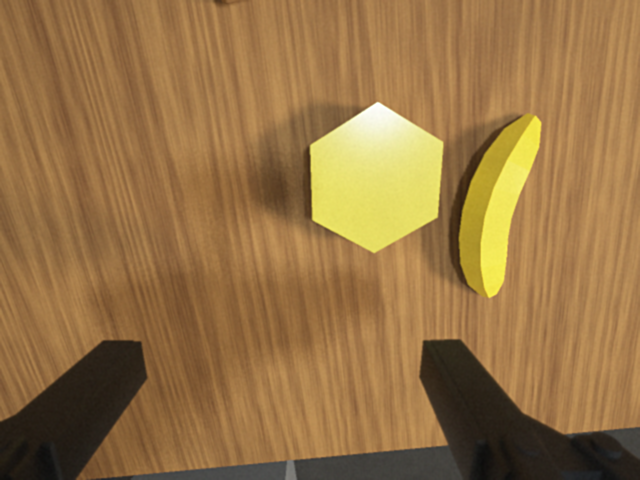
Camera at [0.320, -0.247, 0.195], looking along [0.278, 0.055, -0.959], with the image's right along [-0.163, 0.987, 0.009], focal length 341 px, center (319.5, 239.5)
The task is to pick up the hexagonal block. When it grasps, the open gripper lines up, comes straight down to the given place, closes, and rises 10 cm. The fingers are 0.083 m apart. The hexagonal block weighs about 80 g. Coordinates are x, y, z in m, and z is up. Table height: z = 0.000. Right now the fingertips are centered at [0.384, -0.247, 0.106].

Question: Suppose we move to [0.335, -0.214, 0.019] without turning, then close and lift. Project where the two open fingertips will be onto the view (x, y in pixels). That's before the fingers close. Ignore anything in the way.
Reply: [293, 181] and [455, 181]

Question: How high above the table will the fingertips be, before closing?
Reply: 0.019 m

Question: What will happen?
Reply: It's held firmly, and lifts cleanly.
